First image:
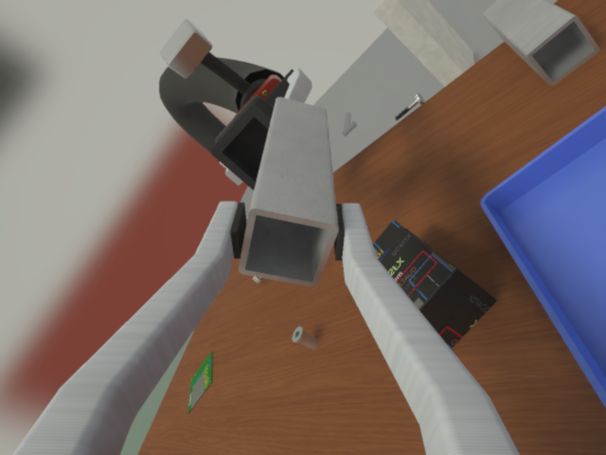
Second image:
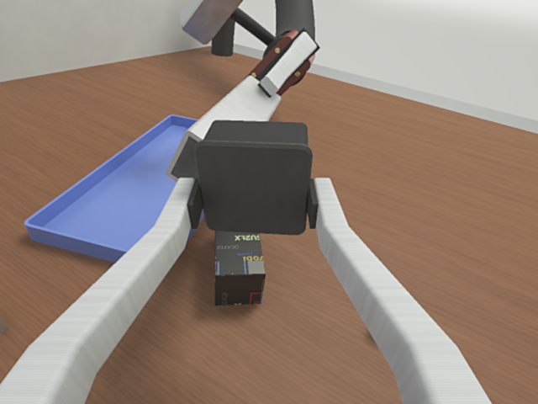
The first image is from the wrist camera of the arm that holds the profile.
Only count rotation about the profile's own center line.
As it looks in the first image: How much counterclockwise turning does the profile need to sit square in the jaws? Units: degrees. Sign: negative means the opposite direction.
13
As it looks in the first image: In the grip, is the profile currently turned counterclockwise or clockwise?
Clockwise
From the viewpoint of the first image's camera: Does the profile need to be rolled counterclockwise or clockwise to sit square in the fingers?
Counterclockwise
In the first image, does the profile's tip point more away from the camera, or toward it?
Away
